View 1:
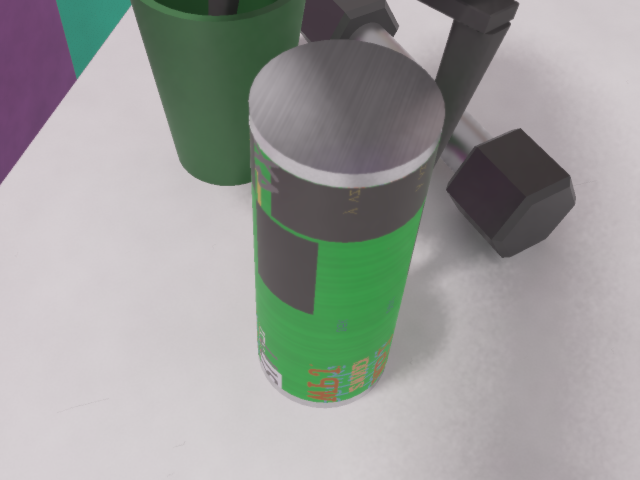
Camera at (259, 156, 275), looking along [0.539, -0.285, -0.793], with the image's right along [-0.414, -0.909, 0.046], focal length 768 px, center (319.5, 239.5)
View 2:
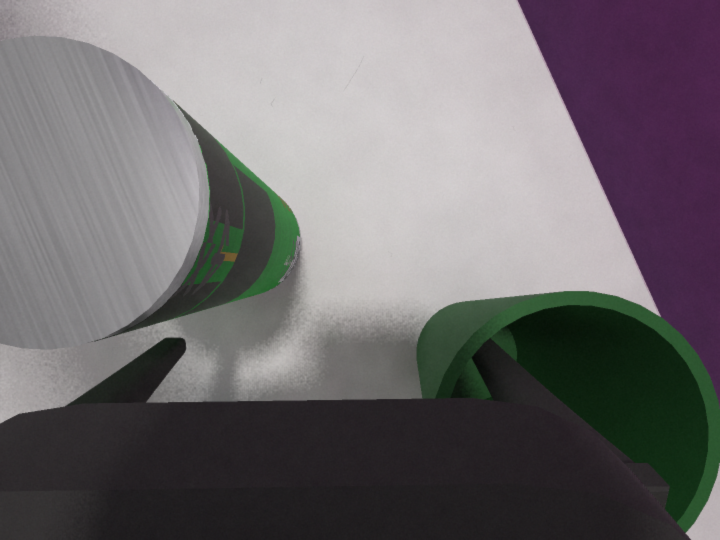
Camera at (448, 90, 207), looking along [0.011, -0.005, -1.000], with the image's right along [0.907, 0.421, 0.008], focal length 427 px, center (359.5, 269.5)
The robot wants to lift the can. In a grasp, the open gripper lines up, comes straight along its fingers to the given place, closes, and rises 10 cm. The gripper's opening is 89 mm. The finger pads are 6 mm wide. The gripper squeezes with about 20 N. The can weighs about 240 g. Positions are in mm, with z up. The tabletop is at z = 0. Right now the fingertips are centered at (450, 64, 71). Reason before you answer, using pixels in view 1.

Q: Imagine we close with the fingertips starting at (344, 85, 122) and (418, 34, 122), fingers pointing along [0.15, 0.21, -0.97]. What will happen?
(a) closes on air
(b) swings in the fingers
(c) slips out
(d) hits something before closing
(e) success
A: Open fingertips: (413, 275) and (442, 47)
Their height above the table: 122 mm
Way in: clear.
The fingers overlap it by 12 mm from their tips.
They meet a corner or a slope.
That's too steep for friction to hold.
Answer: c
